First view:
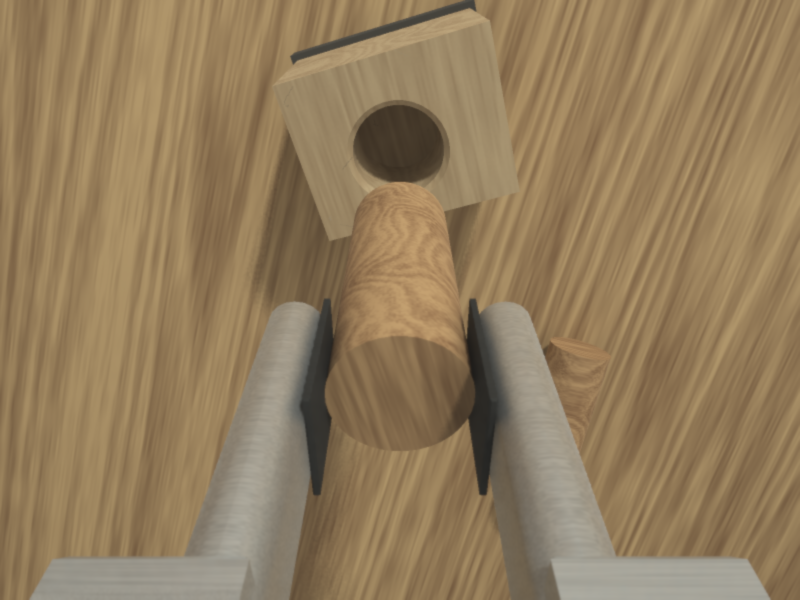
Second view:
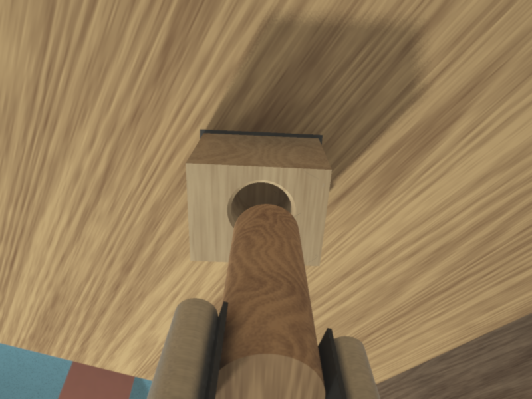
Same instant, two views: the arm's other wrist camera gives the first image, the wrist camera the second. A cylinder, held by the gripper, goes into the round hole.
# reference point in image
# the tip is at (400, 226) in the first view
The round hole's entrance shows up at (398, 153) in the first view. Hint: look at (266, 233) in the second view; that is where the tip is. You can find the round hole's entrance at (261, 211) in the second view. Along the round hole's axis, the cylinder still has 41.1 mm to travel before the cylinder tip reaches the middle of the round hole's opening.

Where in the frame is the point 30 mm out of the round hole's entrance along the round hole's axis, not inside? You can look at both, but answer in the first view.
(398, 181)
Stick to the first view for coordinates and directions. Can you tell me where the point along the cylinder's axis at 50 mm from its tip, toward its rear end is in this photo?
(400, 313)
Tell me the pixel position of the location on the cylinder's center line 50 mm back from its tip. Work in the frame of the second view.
(266, 313)
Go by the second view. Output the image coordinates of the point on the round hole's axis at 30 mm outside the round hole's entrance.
(260, 240)
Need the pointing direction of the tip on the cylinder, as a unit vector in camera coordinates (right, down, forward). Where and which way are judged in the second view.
[0.00, -0.42, 0.91]
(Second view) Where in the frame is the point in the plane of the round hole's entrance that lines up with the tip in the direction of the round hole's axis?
(266, 194)
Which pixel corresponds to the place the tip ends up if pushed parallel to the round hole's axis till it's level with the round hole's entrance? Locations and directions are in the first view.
(399, 181)
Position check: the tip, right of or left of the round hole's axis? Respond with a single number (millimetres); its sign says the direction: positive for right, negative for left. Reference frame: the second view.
2.7
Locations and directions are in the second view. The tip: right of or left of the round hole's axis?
right
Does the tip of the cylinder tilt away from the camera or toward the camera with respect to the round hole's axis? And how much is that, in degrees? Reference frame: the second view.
0°
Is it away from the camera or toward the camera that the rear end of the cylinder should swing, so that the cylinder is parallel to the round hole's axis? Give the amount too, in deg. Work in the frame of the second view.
0°
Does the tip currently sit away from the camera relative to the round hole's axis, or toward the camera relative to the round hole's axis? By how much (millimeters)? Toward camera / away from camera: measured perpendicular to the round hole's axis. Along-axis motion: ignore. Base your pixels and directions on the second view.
toward, 10.2 mm
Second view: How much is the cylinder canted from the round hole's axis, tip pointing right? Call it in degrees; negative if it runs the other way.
0
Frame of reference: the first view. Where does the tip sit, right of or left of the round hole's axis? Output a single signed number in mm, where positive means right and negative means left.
0.2
